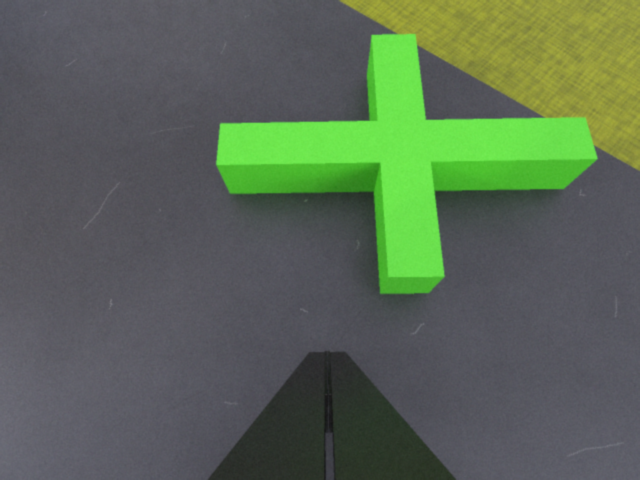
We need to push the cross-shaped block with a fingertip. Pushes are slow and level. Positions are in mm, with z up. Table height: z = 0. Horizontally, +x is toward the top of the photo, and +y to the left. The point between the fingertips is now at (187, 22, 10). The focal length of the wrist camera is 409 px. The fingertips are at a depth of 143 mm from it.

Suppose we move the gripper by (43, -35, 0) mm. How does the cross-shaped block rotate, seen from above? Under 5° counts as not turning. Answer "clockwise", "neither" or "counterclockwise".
counterclockwise
